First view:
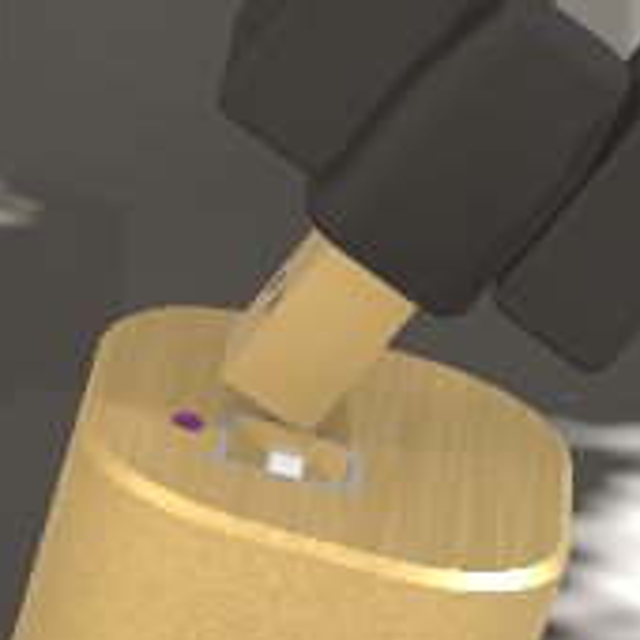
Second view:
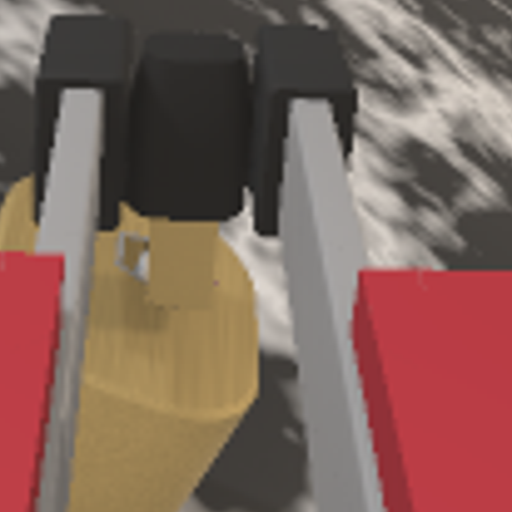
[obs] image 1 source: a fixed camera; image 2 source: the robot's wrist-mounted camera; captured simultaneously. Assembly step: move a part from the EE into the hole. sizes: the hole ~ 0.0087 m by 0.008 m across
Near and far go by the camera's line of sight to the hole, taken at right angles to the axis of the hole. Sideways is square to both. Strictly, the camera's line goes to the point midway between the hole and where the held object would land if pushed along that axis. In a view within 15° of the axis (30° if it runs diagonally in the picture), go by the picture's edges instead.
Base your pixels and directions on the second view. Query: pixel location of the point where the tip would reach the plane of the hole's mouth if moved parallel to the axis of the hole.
(171, 301)
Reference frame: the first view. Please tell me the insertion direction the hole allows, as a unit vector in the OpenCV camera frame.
[-0.19, 0.84, 0.51]
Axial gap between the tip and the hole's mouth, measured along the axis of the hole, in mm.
1.5 mm
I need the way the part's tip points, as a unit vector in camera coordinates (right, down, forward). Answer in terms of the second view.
[-0.02, 0.93, 0.37]
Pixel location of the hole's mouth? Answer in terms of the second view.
(154, 263)
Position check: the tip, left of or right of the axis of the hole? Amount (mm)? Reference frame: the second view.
right, 3.9 mm
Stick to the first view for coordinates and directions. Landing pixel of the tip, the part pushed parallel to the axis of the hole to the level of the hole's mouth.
(260, 409)
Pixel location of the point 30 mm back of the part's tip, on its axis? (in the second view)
(194, 48)
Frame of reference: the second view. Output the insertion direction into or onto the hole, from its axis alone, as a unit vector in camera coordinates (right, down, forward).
[-0.39, 0.83, 0.41]
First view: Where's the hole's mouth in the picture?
(289, 452)
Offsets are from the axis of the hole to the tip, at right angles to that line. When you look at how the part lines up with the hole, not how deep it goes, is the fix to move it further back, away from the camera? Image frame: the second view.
Yes
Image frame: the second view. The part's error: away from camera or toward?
Toward the camera.
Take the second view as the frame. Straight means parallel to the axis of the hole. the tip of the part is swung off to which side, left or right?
right
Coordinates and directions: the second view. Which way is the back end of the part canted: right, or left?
It's canted left.
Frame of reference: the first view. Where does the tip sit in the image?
(266, 388)
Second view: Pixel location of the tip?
(177, 291)
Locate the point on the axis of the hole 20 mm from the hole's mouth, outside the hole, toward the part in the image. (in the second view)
(229, 128)
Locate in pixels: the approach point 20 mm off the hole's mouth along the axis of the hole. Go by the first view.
(381, 165)
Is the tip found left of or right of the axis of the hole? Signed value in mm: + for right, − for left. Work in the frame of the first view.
-2.7
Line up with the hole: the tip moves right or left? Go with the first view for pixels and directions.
right
